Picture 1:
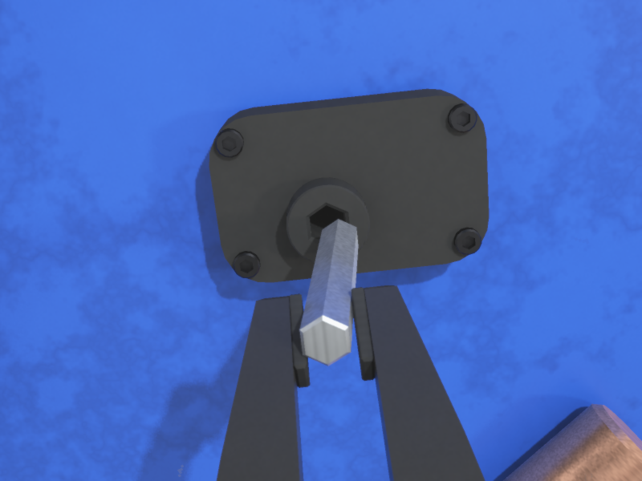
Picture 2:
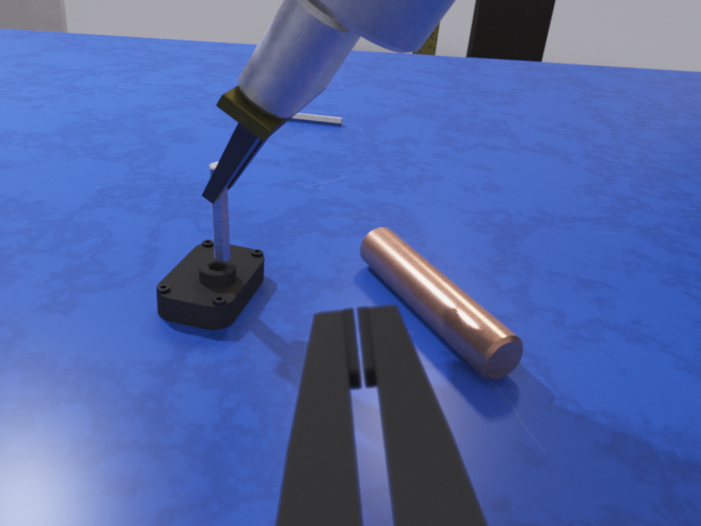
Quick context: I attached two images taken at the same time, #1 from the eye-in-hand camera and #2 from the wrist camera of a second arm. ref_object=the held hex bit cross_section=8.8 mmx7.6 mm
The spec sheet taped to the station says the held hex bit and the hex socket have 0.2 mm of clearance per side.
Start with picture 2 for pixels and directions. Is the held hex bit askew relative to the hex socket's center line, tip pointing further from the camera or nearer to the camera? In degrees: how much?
further, 5.5°
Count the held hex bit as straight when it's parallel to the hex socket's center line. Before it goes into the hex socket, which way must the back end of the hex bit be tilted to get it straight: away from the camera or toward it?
The back end must be tilted 5.5° away from the camera.
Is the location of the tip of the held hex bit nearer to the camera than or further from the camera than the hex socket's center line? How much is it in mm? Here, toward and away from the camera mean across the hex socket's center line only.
further, 1.5 mm
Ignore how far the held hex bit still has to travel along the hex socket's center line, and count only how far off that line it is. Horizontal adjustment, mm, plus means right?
-2.5 mm
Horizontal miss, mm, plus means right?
2.5 mm
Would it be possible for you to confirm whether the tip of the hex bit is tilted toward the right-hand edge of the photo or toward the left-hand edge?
It is tilted toward the right-hand edge.
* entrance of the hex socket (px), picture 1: (328, 226)
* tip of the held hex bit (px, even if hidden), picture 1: (340, 237)
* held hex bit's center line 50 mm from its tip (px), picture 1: (326, 335)
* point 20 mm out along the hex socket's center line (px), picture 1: (332, 254)
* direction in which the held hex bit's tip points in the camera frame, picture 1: [0.07, -0.32, 0.95]
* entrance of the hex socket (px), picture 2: (217, 266)
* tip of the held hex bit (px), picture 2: (222, 258)
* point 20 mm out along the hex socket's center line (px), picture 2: (217, 231)
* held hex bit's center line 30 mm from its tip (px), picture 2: (219, 206)
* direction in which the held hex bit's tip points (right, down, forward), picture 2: [-0.07, 0.82, 0.57]
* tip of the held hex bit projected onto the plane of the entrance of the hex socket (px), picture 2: (222, 264)
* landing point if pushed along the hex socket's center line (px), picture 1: (339, 231)
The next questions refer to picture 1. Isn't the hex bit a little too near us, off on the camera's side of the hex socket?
No
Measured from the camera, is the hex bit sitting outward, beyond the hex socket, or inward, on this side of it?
Outward
